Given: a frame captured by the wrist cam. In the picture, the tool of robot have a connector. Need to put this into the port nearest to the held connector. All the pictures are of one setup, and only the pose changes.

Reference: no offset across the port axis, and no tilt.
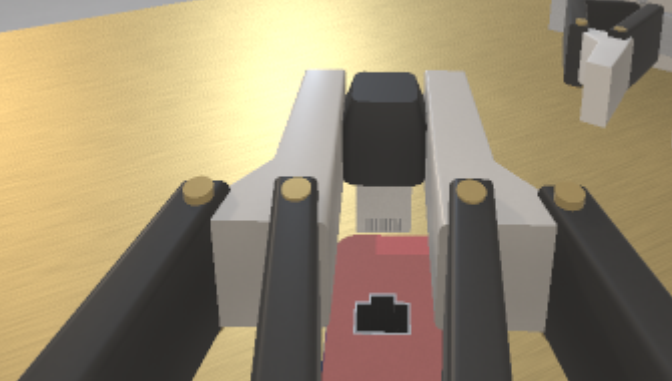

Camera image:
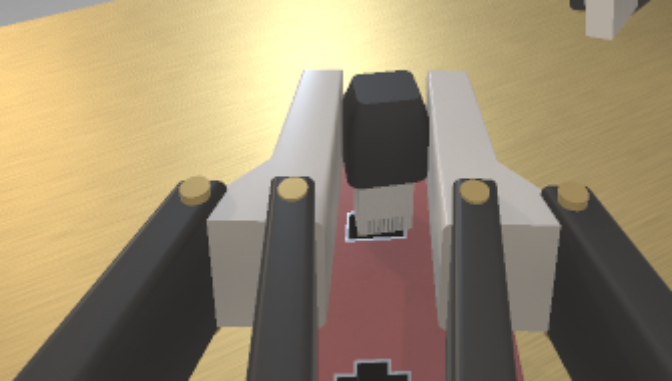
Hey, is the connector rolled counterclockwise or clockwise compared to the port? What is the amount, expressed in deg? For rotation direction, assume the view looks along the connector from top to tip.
Counterclockwise, 12 degrees
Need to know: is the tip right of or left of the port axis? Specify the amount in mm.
Right, 1.5 mm
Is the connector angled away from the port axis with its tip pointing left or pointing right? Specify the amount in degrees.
Left, 6 degrees
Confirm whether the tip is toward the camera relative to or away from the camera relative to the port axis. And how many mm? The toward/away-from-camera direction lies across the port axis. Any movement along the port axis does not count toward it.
0.0 mm
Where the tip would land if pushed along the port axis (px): (382, 224)
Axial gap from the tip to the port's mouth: 0.7 mm
